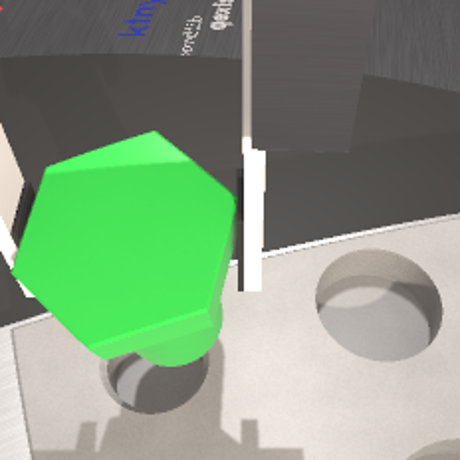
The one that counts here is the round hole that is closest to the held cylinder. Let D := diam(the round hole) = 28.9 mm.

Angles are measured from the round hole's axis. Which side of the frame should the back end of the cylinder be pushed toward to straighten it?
Right

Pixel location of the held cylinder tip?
(172,316)

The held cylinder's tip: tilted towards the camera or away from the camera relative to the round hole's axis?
away

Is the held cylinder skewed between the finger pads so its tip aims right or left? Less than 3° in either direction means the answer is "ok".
ok

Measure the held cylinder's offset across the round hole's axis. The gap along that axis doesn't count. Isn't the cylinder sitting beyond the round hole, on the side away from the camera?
Yes

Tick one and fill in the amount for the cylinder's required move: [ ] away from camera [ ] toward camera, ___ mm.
Toward camera, 4.2 mm

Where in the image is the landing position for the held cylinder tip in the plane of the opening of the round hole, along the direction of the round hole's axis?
(178,340)

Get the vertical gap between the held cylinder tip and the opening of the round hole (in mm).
15.2 mm

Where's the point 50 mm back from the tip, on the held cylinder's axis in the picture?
(136,258)

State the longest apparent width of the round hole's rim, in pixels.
98 px

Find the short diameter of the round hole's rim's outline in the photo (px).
88 px

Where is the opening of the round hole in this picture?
(153,361)

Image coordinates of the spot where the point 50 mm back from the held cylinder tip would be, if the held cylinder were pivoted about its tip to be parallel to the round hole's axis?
(144,202)
